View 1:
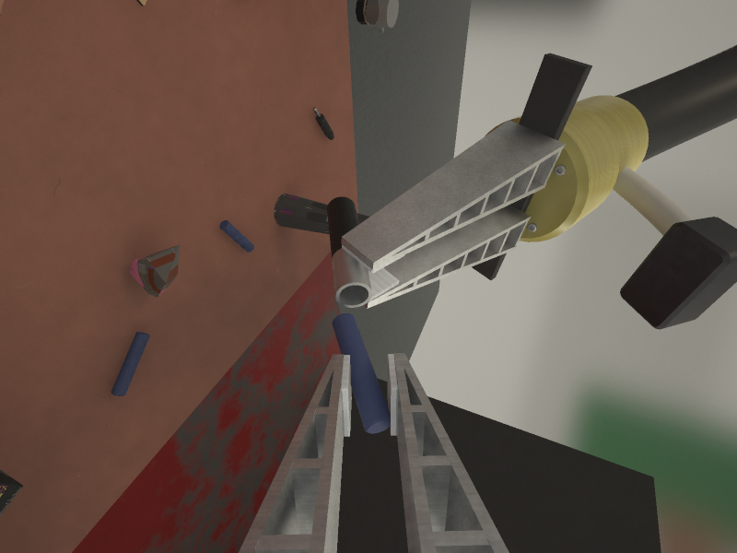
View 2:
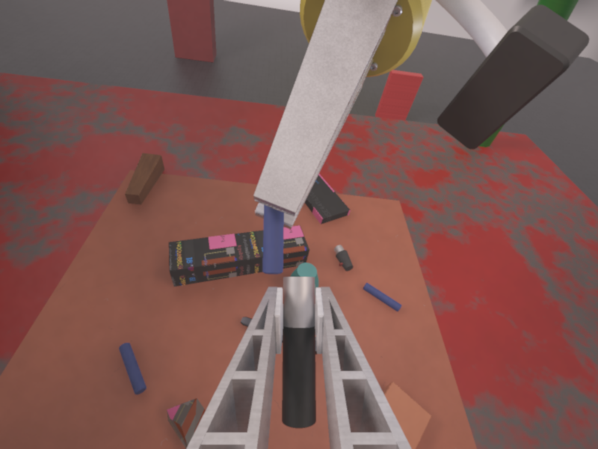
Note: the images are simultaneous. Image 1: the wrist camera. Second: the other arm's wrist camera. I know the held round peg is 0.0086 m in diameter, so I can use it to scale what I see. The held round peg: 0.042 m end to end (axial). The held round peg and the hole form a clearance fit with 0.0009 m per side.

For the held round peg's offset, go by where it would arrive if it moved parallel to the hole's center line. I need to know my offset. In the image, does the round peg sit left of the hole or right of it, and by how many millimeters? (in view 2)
Left of it, 11 mm

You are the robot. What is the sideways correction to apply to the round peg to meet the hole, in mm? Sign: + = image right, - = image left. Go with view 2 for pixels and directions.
+11 mm

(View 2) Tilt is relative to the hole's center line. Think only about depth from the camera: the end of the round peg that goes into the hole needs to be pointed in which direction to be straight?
Toward the camera

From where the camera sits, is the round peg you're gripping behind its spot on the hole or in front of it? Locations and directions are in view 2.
Behind

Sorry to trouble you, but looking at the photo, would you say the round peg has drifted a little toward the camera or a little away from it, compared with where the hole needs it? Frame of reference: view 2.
away

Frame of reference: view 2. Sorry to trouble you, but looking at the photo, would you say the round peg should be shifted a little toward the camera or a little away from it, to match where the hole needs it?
toward
